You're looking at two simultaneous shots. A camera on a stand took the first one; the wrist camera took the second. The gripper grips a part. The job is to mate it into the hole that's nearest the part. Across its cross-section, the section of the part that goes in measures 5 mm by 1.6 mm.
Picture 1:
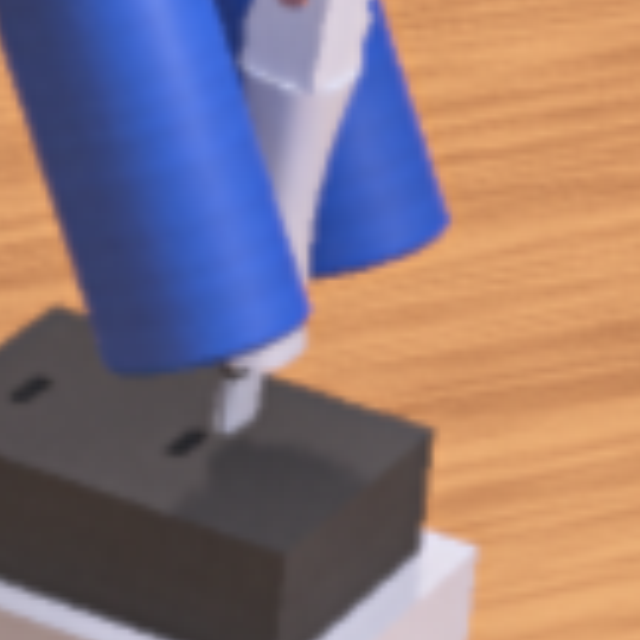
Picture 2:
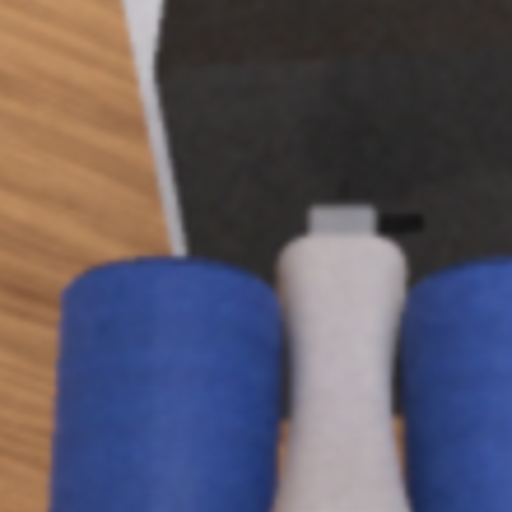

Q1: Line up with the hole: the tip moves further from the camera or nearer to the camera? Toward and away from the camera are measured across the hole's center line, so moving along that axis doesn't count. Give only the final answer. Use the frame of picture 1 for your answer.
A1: Nearer

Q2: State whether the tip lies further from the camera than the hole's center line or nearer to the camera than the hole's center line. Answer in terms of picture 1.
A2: Further

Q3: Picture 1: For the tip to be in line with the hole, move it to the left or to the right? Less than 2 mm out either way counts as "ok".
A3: Left

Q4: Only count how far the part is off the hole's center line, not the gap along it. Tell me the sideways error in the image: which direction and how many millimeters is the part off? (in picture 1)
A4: Right, 4 mm

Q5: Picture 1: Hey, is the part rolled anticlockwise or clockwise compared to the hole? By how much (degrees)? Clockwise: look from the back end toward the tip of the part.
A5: Clockwise, 4°

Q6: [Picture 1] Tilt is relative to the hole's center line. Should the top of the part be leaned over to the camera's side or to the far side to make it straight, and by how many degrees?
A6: To the far side, 2 degrees.

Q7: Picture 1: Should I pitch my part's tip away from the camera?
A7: No.

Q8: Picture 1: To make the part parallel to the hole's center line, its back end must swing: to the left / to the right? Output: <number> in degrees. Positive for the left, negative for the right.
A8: 4
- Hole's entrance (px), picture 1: (186, 442)
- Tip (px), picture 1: (233, 421)
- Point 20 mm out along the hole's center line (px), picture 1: (206, 224)
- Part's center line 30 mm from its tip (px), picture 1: (293, 101)
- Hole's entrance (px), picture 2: (388, 225)
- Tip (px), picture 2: (341, 215)
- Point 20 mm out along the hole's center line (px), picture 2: (394, 429)
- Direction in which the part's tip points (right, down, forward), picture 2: [0.00, -0.64, 0.77]
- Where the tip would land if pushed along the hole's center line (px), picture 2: (341, 201)
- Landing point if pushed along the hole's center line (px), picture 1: (231, 436)
